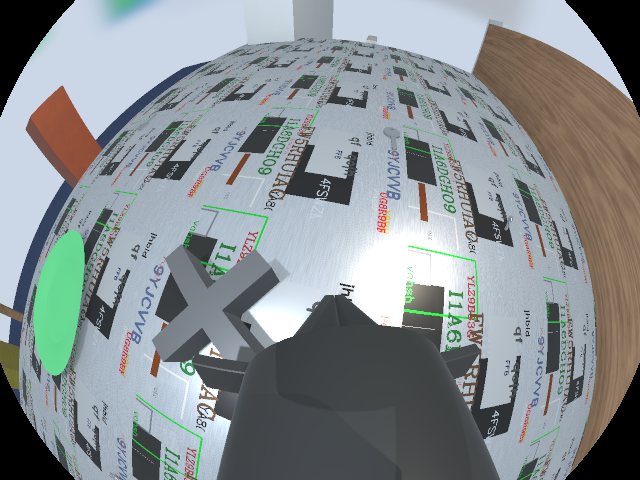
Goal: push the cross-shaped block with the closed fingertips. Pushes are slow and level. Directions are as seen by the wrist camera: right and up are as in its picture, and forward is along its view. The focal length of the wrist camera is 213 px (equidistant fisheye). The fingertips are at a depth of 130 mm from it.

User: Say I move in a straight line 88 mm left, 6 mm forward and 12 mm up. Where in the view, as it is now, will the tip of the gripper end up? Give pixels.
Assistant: (208, 273)

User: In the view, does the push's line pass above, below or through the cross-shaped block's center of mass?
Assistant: Above it

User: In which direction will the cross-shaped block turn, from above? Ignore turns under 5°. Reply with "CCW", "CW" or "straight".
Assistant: CCW

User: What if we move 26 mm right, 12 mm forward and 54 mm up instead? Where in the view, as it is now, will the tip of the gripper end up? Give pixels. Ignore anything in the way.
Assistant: (371, 212)
